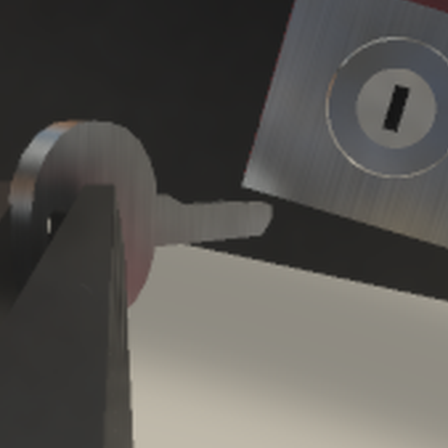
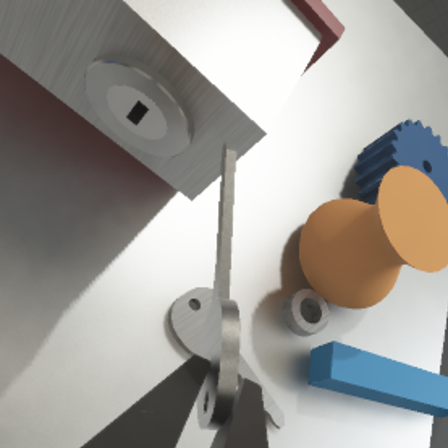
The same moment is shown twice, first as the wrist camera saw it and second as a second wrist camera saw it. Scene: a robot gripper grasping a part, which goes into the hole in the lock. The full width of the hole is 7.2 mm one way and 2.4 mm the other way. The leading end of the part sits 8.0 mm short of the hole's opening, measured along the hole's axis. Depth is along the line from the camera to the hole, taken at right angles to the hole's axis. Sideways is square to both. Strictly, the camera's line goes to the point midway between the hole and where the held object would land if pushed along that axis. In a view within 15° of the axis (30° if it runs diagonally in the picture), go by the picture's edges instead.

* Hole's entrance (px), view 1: x=396, y=108
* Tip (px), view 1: x=266, y=212
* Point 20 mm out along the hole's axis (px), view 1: x=402, y=114
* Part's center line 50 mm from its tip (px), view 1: x=47, y=226
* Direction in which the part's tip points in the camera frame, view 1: [0.35, -0.04, 0.93]
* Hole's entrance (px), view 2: x=137, y=113
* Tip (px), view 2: x=228, y=145
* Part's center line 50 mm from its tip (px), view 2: x=214, y=404
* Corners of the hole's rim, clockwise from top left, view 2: x=138, y=99, x=149, y=109, x=136, y=125, x=125, y=117
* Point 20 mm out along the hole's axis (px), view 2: x=88, y=179
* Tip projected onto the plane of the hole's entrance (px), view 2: x=245, y=118
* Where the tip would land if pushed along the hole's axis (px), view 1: x=270, y=204
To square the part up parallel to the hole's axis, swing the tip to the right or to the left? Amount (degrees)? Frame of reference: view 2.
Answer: Right, 22 degrees
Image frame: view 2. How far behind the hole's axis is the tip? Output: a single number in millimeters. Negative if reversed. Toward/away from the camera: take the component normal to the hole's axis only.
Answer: -19.4
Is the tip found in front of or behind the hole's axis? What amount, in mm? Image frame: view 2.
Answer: In front, 19.4 mm
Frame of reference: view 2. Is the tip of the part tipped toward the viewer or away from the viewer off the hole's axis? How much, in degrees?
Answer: Toward, 2 degrees
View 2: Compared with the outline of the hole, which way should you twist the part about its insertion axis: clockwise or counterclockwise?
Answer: Twist it clockwise.
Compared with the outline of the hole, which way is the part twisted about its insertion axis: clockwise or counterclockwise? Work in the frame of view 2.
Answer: It's twisted counterclockwise.
